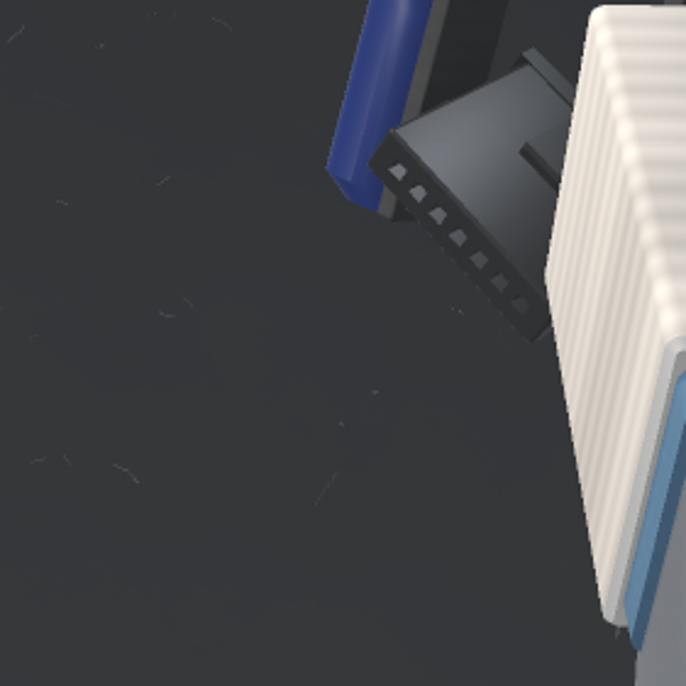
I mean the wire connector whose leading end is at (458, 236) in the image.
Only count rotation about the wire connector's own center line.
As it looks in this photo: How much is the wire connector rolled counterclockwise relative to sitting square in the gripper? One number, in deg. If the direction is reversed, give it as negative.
-29.8
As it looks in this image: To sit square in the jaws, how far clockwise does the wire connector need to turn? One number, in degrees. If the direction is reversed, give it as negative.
-29.8
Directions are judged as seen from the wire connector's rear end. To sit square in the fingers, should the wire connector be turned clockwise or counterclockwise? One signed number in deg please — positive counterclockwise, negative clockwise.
-29.8
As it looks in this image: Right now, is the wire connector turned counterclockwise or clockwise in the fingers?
clockwise
